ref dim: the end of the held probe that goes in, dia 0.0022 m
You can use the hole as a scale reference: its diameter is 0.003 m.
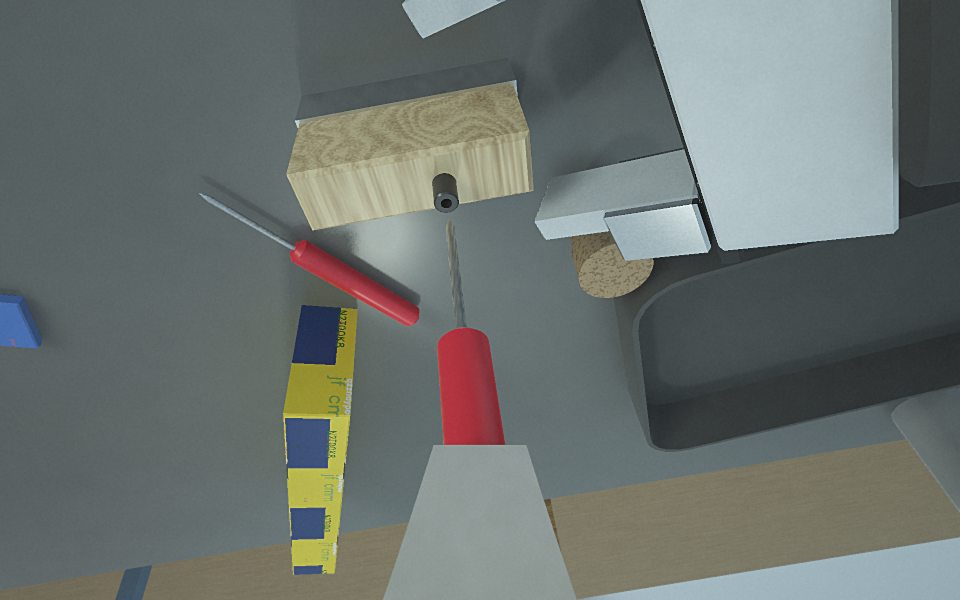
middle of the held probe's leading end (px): (449, 219)
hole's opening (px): (446, 203)
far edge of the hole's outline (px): (447, 208)
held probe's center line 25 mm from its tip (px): (457, 291)
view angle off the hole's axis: 36°
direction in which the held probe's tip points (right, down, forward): [-0.11, -0.72, 0.69]
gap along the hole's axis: 10.2 mm
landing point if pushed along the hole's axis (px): (446, 195)
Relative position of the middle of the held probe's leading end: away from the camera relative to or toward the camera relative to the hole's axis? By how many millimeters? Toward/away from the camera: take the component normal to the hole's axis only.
2.4 mm toward
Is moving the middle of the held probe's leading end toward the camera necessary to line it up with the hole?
no
